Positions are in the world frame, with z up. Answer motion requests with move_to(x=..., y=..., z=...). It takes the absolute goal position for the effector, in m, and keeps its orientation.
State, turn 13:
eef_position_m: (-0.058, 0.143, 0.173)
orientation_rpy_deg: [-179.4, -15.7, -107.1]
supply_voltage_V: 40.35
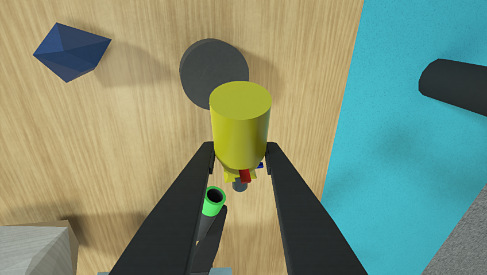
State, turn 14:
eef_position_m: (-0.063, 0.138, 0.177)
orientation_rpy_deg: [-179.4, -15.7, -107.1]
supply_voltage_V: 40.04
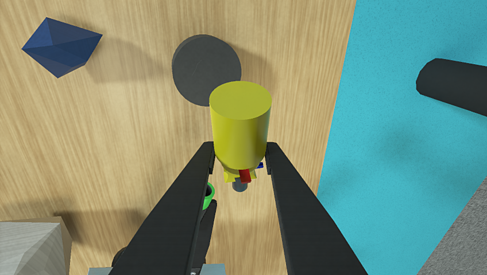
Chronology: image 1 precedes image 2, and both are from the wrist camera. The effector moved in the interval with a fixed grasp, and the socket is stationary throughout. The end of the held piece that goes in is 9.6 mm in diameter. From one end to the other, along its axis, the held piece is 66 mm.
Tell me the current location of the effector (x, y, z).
(-0.063, 0.138, 0.177)
